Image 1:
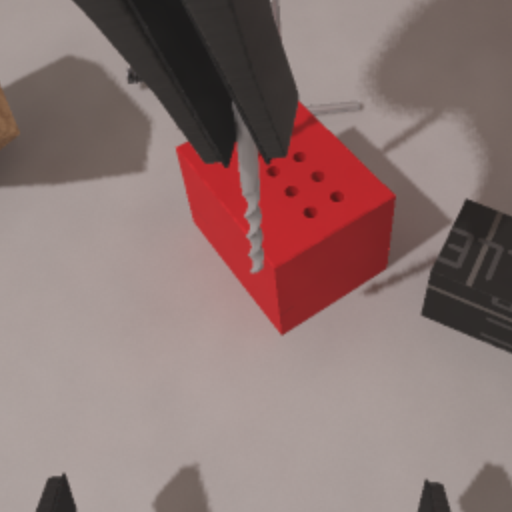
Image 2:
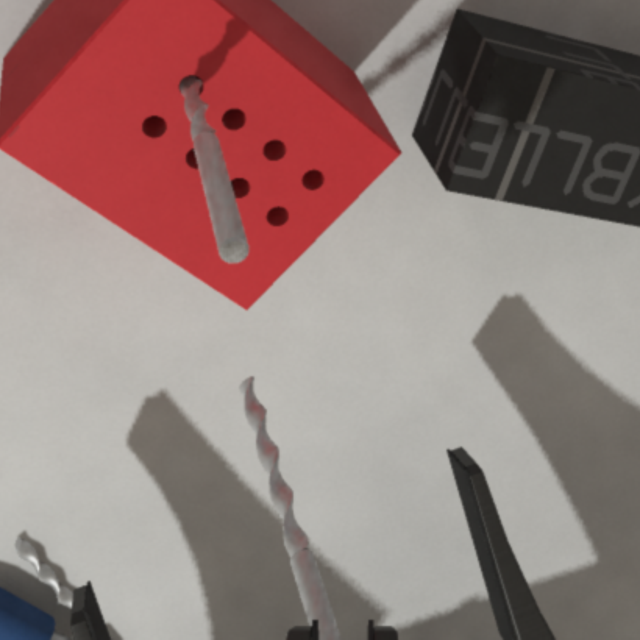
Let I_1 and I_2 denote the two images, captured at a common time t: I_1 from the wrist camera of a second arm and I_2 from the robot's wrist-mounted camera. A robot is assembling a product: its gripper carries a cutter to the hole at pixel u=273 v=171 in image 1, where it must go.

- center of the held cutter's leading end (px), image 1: (257, 268)
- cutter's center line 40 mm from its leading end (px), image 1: (248, 156)
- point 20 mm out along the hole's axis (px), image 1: (267, 111)
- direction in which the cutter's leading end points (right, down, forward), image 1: [-0.01, 0.47, 0.88]
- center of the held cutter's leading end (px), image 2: (246, 382)
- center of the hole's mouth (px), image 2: (197, 158)
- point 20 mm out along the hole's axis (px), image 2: (214, 230)
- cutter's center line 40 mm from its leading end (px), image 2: (319, 612)
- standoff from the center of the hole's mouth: 8.9 mm
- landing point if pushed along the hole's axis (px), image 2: (238, 347)
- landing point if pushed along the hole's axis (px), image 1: (260, 291)
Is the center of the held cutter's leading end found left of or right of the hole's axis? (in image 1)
left
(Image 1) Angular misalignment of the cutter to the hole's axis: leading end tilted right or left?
left
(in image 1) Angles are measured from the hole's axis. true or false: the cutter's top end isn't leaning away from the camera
true
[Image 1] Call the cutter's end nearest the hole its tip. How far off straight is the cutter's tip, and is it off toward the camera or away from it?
8°, away from the camera
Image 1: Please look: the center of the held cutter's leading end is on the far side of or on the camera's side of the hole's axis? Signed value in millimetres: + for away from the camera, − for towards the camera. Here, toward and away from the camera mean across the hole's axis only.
-32.4
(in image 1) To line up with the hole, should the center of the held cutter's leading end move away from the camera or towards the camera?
away
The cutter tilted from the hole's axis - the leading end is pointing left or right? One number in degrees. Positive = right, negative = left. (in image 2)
-3
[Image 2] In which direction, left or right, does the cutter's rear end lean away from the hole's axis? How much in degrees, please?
right, 3°
